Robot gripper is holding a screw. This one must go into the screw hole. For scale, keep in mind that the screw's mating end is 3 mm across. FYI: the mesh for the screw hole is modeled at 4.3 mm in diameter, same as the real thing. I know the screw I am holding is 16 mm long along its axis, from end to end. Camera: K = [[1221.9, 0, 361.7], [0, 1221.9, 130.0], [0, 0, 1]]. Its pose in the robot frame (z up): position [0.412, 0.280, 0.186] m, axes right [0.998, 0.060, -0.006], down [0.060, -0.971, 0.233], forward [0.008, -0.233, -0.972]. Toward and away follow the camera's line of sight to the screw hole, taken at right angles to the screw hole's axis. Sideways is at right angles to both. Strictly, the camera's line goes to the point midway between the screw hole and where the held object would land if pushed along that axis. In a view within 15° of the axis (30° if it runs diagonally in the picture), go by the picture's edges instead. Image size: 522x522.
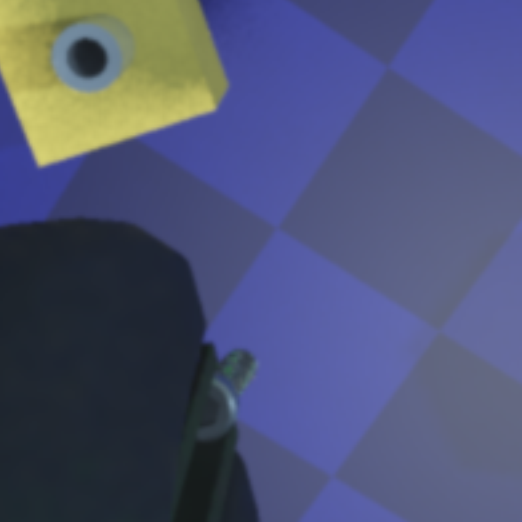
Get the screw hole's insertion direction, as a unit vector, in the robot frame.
[0.00, 0.00, -1.00]
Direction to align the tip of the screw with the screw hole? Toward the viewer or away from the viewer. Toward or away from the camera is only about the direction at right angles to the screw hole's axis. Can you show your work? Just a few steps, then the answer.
Tip at [240, 366], screw hole at [86, 58]
Gap along the axis ≈ 30.1 mm
Pushed straight in, it lands at [269, 248]
Its miss has a component of 72.4 px away from the viewer
Scale that way ≈ 9.08 px/mm
Offset = 72.4 / 9.08 = 8.0 mm
Answer: Toward
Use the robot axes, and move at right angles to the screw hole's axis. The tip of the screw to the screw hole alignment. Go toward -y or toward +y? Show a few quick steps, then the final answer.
Move to the right ≈ -26.7 mm, along [0.88, -0.47, 0.00]
Move away from the viewer ≈ -8.0 mm, along [-0.47, -0.88, 0.00]
y: -26.7 × -0.47 + -8.0 × -0.88 = 19.6 mm
Answer: +y
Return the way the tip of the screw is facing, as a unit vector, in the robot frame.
[0.07, -0.23, -0.97]
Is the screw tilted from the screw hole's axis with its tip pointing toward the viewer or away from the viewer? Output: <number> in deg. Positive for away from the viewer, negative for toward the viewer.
10
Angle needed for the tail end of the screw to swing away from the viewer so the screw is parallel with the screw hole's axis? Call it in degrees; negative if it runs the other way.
10
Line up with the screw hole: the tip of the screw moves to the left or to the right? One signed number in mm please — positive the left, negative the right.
26.7
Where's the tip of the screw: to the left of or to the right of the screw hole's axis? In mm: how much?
Right, 26.7 mm
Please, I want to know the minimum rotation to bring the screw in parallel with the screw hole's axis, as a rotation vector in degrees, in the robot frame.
[13, 4, 0]
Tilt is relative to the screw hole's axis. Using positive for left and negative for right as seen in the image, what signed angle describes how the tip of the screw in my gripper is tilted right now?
-10°
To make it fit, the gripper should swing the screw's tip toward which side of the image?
Left
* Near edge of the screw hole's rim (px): [96, 40]
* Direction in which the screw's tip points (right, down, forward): [0.07, 0.00, 1.00]
